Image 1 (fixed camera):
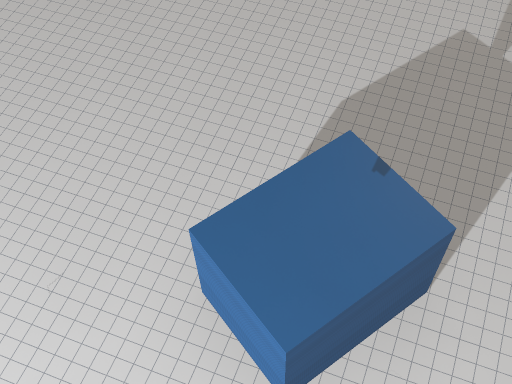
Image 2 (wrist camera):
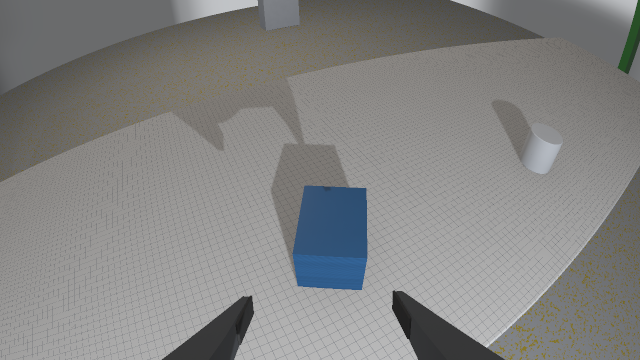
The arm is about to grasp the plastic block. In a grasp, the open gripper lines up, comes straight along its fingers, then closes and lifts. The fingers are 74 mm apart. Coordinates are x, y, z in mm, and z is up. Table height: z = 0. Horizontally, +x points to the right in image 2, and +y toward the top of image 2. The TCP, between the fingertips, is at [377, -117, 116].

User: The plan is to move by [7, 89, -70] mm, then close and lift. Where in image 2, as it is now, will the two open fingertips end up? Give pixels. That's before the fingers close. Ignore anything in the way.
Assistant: [288, 246] and [373, 242]

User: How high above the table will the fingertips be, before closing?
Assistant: 46 mm

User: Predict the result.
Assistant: It's held firmly, and lifts cleanly.

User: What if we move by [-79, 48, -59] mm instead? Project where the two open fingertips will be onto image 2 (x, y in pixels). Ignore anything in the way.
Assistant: [179, 276] and [268, 279]

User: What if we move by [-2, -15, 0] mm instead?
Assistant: [245, 329] and [391, 325]
